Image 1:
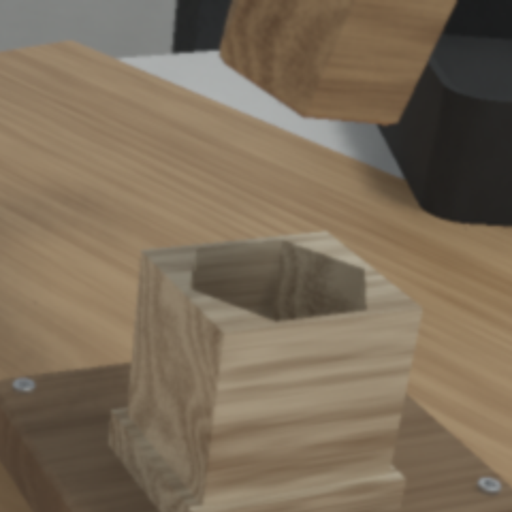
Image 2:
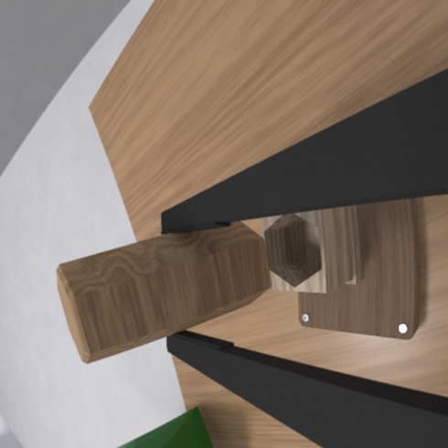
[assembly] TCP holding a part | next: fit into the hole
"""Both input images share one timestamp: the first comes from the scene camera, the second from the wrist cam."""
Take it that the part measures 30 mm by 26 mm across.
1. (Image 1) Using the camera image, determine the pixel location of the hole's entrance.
[279, 278]
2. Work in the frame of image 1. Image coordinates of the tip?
[308, 72]
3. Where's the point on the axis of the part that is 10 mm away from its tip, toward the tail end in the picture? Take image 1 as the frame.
[336, 7]
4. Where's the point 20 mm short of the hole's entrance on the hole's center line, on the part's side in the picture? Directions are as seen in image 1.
[297, 150]
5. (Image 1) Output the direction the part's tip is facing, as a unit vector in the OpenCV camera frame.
[-0.31, 0.68, 0.66]
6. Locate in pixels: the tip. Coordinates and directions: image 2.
[245, 259]
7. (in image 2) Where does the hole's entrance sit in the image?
[291, 249]
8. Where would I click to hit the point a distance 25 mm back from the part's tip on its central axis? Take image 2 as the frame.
[181, 281]
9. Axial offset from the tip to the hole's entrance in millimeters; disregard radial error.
31.3 mm
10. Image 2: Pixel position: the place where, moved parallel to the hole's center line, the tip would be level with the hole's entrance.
[291, 249]
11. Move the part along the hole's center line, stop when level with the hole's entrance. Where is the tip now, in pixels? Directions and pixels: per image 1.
[279, 278]
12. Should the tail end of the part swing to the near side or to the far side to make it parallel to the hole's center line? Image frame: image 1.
far side
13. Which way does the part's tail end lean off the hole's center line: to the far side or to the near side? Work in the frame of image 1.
near side
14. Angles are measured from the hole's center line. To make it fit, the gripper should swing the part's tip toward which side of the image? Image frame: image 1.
Right
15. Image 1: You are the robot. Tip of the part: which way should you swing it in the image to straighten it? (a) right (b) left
a
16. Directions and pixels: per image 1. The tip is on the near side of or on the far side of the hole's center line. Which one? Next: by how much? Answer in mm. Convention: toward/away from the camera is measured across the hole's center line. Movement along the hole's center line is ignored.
0.1 mm to the near side
